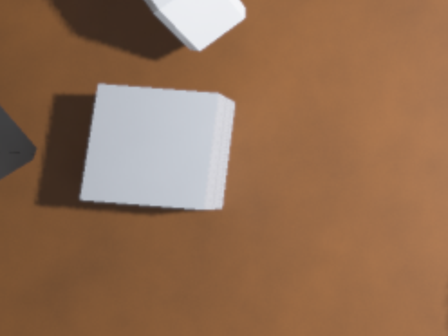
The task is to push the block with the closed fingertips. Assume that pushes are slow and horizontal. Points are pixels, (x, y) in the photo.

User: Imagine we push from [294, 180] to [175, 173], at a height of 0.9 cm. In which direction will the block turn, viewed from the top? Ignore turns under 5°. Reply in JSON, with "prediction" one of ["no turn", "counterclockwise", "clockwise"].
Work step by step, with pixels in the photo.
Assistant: In the photo, it goes mostly left.
The center of mass is at [162, 148]. Projected to the push's height, it's at [166, 149].
The push's line passes below the center of mass.
Pushing left, below the center of mass, turns it clockwise.
Answer: {"prediction": "clockwise"}
